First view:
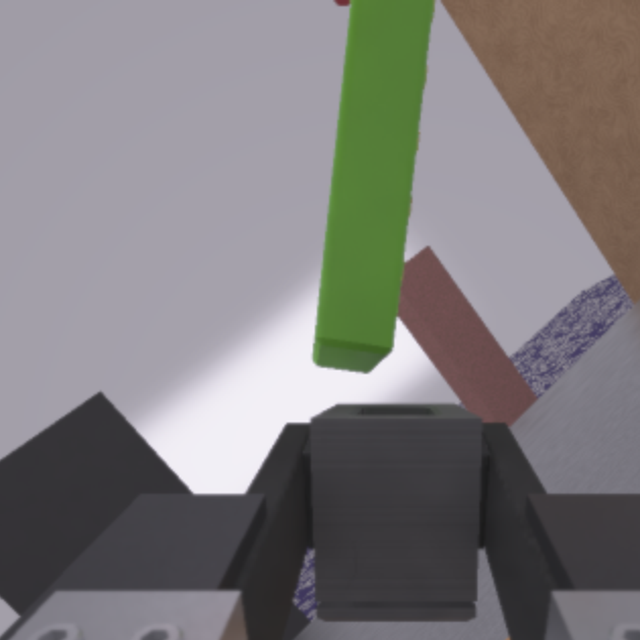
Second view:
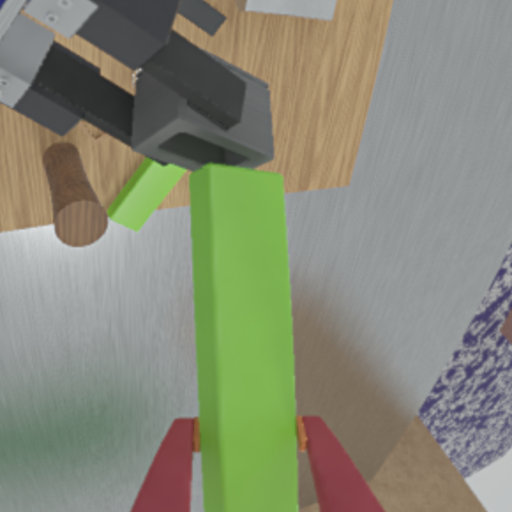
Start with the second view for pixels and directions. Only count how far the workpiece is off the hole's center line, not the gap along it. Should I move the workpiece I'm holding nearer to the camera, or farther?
I should move it farther.

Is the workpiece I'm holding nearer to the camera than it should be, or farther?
It's nearer than it should be.

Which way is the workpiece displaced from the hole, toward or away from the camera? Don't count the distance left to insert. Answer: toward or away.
toward

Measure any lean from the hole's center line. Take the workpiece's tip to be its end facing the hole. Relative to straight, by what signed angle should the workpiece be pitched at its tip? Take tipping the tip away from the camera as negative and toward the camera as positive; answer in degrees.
-10°

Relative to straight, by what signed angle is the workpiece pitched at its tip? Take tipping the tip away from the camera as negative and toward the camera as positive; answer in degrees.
+10°

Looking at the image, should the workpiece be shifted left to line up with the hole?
Yes

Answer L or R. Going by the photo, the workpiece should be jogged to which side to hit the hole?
L
